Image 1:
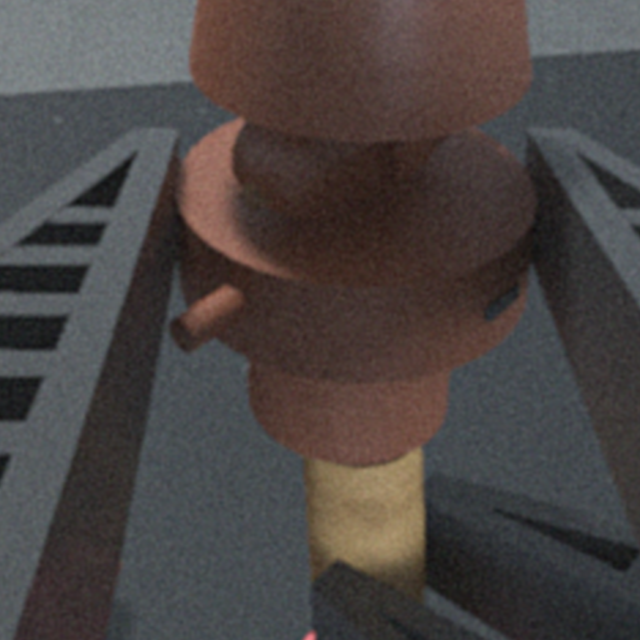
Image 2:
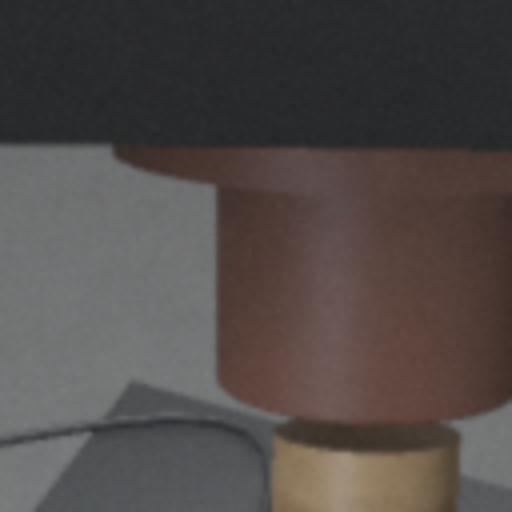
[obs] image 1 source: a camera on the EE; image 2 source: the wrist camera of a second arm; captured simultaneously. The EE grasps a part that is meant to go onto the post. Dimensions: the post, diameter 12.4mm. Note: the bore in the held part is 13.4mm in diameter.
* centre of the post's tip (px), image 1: [360, 428]
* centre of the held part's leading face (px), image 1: [346, 396]
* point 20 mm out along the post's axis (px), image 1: [353, 260]
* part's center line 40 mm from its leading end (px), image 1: [358, 47]
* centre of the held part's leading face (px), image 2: [368, 381]
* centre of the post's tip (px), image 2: [367, 432]
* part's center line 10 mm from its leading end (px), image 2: [373, 234]
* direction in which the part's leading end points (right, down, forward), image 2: [0.01, 0.95, 0.30]
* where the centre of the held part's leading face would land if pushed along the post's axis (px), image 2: [367, 427]
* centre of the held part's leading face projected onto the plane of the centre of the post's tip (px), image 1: [348, 421]
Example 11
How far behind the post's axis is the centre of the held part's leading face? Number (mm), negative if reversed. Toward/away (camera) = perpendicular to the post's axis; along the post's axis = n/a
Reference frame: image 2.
1.8
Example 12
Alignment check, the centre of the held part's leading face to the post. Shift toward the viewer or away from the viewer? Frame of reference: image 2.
toward
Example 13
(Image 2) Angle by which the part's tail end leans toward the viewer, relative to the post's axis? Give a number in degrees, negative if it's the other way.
5
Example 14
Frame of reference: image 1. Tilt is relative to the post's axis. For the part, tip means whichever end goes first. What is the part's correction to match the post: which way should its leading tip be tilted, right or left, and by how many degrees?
Right, 4 degrees
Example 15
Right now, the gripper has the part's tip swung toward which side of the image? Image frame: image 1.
Left
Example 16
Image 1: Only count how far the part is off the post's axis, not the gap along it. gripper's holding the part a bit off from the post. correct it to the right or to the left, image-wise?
to the right
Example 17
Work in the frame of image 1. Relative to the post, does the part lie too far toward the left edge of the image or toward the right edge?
It lies too far toward the left edge.
